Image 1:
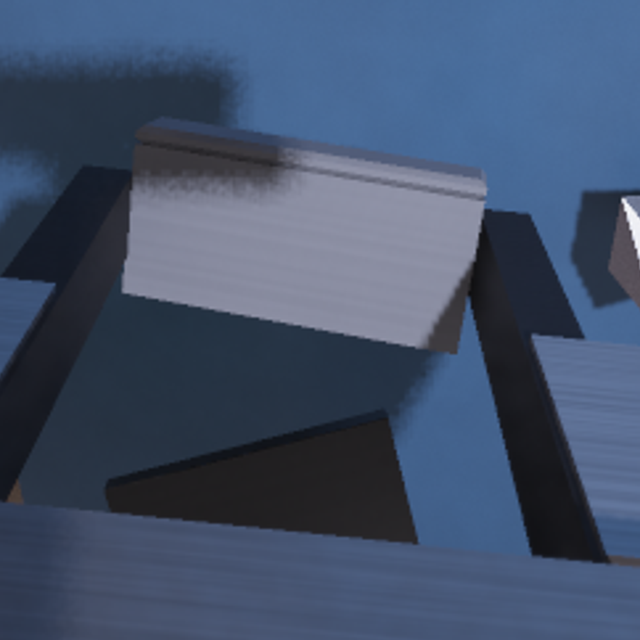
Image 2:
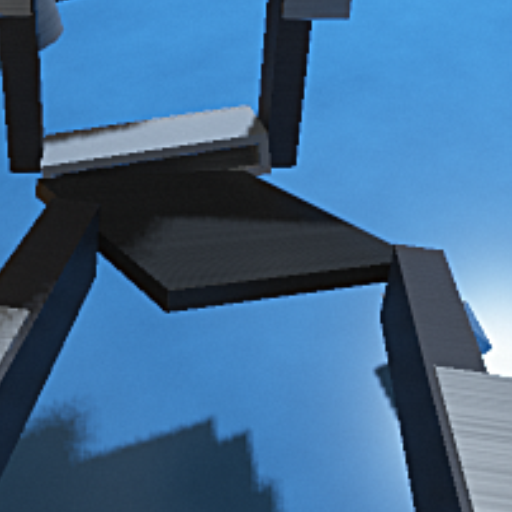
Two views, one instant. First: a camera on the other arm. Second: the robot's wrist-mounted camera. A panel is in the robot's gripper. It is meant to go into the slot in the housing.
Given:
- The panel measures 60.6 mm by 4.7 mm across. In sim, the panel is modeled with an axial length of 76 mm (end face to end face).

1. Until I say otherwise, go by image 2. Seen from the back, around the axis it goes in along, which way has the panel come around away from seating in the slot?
Clockwise
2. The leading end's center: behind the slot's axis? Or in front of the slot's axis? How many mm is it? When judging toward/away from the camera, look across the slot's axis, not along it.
7.4 mm in front
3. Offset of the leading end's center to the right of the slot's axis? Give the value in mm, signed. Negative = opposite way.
-4.4
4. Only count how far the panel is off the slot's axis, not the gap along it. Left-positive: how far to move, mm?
-4.4 mm
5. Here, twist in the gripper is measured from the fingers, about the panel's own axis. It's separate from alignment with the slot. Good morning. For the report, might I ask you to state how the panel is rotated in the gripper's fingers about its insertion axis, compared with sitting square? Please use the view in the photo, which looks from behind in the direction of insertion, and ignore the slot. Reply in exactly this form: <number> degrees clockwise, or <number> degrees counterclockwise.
2 degrees counterclockwise
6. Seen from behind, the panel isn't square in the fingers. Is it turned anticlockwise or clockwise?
anticlockwise
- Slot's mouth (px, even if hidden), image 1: (291,311)
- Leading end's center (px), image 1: (246,448)
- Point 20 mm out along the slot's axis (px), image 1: (280,398)
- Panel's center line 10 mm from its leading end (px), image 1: (258,490)
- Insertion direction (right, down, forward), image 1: [0.13, -0.96, -0.24]
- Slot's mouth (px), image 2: (158,170)
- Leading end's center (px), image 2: (145,181)
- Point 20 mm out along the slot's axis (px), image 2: (163,192)
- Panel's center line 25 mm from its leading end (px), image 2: (187,208)
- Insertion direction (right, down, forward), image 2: [-0.16, -0.38, 0.91]
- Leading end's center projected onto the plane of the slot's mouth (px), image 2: (139,150)
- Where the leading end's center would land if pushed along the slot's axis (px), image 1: (262,319)
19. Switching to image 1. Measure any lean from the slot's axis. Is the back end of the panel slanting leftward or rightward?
It slants rightward.
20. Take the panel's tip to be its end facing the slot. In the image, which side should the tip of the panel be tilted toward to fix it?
Right
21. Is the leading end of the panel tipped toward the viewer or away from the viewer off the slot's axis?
Away
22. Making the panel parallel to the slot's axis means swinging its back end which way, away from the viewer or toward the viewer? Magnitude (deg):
3° away
